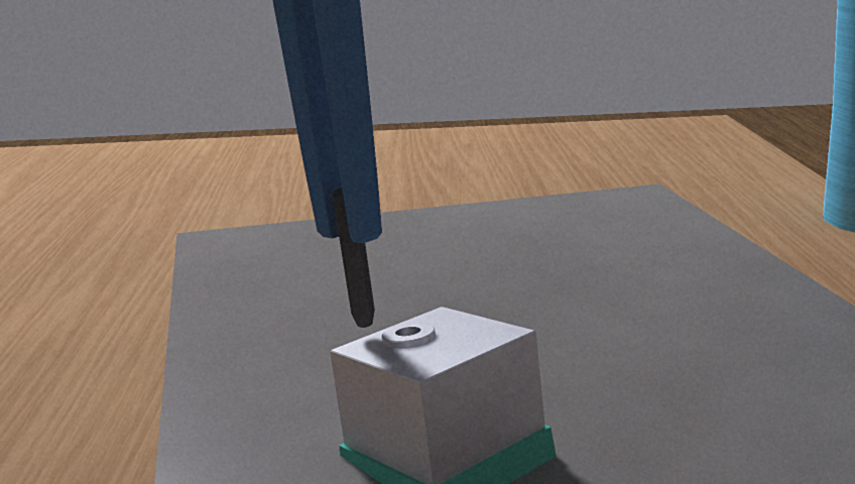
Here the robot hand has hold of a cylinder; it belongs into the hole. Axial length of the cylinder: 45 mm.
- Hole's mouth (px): [408, 331]
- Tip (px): [364, 323]
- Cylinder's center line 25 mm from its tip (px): [354, 252]
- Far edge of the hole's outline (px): [407, 327]
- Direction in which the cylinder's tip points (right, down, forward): [0.10, 0.87, 0.47]
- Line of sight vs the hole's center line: 70.4 degrees
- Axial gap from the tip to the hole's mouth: 2.7 mm
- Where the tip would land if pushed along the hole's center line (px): [365, 331]
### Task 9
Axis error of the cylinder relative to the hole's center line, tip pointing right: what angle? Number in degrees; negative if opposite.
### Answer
0.0
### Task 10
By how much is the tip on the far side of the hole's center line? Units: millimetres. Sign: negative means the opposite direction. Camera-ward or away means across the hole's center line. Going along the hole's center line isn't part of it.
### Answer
5.6
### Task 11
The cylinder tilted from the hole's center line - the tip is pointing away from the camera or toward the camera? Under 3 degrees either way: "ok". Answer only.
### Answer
Away
